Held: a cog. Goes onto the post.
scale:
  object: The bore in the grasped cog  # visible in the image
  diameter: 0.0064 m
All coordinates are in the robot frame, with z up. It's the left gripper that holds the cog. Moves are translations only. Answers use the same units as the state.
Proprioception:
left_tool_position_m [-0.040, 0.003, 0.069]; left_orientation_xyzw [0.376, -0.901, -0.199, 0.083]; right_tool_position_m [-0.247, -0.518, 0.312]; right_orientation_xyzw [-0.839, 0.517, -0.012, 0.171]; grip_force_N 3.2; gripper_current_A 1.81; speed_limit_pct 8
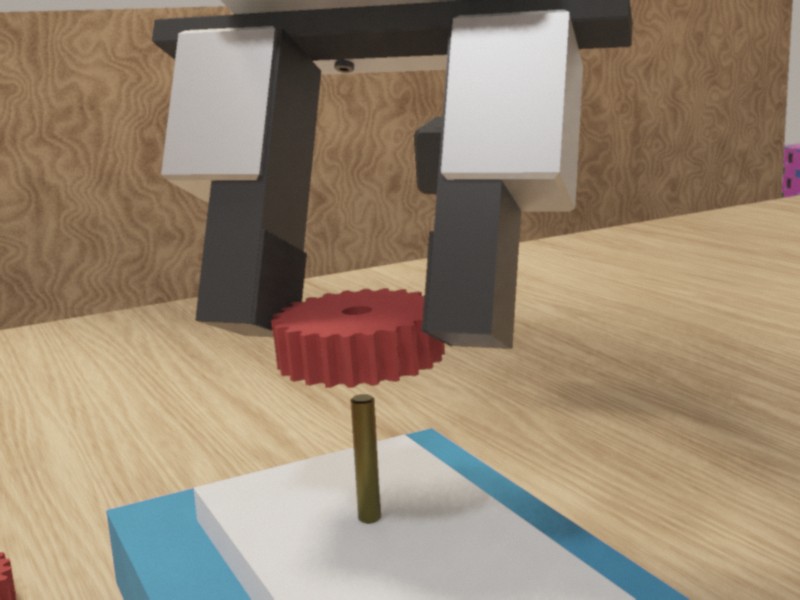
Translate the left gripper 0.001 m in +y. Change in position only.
[0.000, 0.001, 0.000]
